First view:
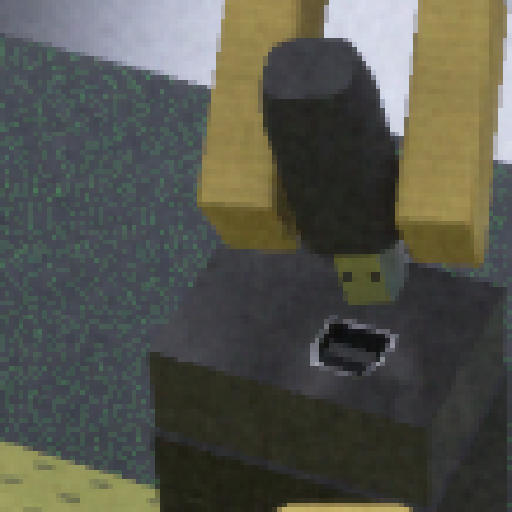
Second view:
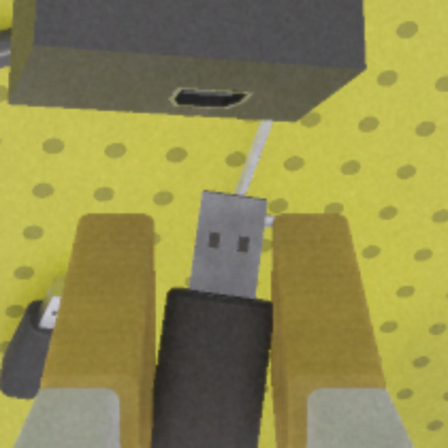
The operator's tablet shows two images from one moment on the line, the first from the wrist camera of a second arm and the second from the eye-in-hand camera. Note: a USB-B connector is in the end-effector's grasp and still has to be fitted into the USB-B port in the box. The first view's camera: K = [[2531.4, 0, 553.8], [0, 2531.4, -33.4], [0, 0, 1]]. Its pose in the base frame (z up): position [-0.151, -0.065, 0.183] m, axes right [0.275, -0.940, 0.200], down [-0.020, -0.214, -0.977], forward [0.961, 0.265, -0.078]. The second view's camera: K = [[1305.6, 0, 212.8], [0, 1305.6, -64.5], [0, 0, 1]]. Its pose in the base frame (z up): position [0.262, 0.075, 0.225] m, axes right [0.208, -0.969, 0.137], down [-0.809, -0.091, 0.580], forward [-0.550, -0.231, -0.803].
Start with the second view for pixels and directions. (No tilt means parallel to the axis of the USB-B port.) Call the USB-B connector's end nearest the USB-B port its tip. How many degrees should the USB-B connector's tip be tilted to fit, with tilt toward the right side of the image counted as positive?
-8°
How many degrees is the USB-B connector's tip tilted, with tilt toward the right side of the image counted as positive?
8°
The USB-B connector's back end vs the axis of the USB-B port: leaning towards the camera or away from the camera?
away
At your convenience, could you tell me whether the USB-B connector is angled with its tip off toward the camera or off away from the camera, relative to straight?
Toward
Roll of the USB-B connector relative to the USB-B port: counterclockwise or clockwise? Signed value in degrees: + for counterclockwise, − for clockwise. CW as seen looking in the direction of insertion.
14
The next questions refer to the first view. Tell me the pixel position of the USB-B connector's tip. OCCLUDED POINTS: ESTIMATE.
[374, 282]
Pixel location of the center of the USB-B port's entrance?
[350, 349]
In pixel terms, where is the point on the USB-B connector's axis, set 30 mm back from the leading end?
[326, 124]
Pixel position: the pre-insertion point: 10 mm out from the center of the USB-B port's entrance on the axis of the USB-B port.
[348, 292]
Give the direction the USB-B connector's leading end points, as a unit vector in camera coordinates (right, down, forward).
[0.14, 0.70, 0.70]
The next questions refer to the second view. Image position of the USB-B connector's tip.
[235, 194]
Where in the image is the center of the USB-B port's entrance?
[207, 98]
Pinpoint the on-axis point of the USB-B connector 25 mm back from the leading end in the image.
[206, 406]
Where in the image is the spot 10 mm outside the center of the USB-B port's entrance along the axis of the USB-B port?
[207, 177]
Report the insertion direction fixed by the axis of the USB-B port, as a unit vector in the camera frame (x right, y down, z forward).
[0.00, -0.93, 0.37]
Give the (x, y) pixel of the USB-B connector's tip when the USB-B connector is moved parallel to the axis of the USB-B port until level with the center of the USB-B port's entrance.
[234, 98]
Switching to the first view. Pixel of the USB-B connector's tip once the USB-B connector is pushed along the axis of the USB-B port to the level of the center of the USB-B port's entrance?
[376, 351]
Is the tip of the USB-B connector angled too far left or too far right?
Too far right
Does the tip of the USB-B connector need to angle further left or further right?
Further left
